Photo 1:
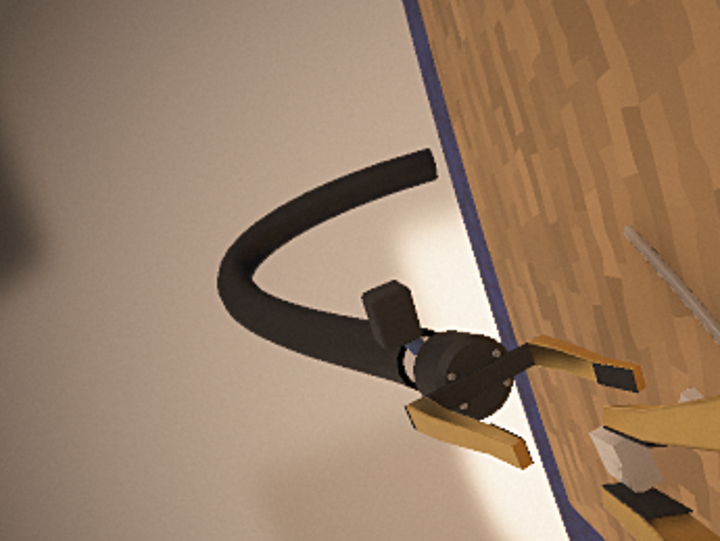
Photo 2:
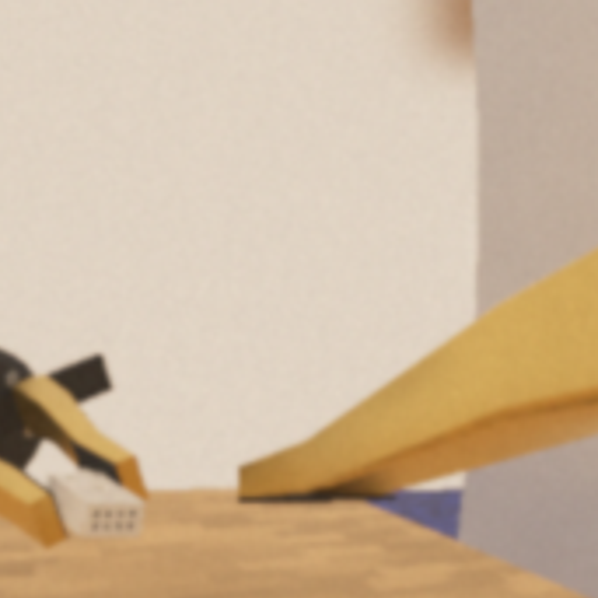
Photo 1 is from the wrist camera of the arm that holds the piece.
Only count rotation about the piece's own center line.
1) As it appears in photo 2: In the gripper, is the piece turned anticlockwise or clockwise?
clockwise
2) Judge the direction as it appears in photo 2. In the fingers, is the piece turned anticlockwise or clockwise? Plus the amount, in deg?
clockwise, 26°
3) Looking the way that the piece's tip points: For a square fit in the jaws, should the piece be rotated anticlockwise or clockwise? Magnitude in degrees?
clockwise, 26°
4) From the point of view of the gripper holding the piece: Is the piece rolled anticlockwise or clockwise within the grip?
anticlockwise
